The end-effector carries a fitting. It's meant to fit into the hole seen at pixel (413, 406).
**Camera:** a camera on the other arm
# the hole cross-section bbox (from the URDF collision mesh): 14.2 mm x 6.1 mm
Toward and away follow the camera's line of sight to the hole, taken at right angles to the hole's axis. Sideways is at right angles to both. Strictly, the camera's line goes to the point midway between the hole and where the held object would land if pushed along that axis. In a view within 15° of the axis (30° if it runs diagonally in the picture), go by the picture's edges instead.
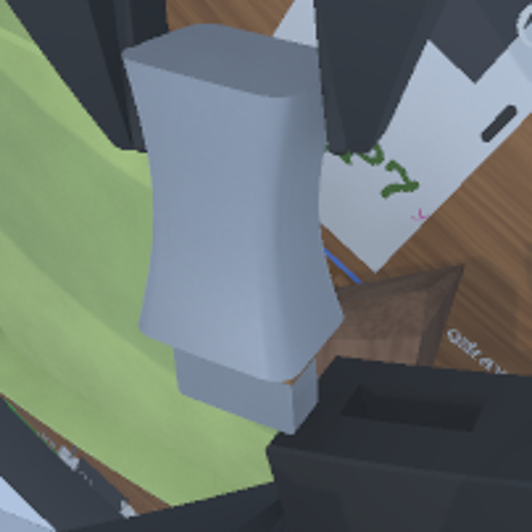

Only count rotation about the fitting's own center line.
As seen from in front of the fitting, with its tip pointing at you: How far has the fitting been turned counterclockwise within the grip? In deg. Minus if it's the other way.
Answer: 9

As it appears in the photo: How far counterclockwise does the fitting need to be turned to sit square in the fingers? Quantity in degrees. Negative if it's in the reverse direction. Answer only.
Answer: 9
